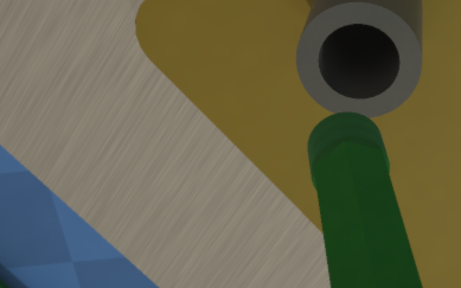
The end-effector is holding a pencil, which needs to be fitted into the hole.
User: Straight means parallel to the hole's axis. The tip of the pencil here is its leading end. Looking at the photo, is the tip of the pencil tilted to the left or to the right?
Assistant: To the left.
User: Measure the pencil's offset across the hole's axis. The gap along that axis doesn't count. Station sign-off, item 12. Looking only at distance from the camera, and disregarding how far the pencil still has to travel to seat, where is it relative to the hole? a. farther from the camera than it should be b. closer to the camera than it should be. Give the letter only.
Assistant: a
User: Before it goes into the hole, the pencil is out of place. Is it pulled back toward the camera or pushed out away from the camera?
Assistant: Pushed out
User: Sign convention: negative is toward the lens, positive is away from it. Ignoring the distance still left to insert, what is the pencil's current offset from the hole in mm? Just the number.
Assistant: 1.1
